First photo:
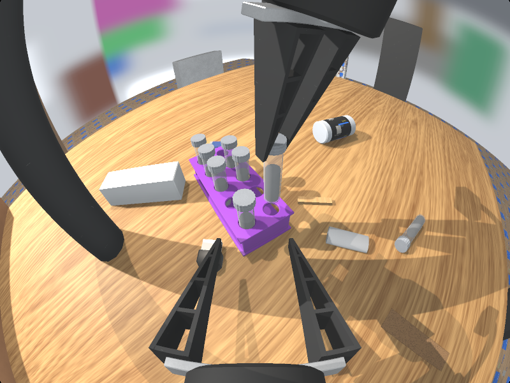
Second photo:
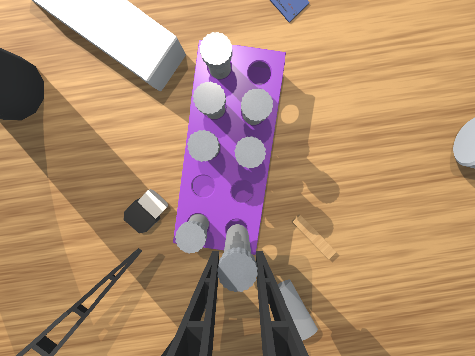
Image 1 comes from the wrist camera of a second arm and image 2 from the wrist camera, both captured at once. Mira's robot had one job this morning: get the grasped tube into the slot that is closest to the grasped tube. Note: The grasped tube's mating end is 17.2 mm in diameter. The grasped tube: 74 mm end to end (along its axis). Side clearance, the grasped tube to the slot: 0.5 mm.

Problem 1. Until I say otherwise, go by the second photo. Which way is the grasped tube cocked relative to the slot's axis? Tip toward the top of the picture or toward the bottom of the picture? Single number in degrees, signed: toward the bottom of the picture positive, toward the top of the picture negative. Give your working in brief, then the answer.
Tip at [237, 235]
50 mm back along its center line: [237, 257]
If it were straight, that would be at [237, 257]
The difference has a component of 0.0 px toward the bottom of the picture
At about 1.62 px/mm, that's 0.0 / 1.62 = 0.0 mm
Its rear end leans asin(0.0 / 50) = 0° that way
=> 0

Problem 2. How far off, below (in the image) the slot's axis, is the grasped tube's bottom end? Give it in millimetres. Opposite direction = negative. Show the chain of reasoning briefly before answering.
Tip at [237, 235], slot at [236, 230]
Gap along the axis ≈ 17.9 mm
Pushed straight in, it lands at [237, 229]
Its miss has a component of 0.6 px toward the top of the picture
Scale that way ≈ 1.19 px/mm
Offset = 0.6 / 1.19 = 0.5 mm
=> -0.5

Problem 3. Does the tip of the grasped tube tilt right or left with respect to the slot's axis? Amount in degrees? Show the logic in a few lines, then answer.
Tip at [237, 235]
50 mm back along its center line: [237, 257]
If it were straight, that would be at [237, 257]
The difference has a component of 0.0 px left
At about 1.66 px/mm, that's 0.0 / 1.66 = 0.0 mm
Its rear end leans asin(0.0 / 50) = 0° that way
=> 0°
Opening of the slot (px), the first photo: [271, 208]
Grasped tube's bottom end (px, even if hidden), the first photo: [271, 197]
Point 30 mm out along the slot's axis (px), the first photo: [272, 190]
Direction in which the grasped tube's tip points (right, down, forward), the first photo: [0.04, 0.67, 0.74]
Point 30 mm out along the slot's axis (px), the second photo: [236, 240]
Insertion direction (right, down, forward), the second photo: [0.00, -0.08, 1.00]
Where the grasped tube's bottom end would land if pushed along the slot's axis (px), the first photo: [271, 207]
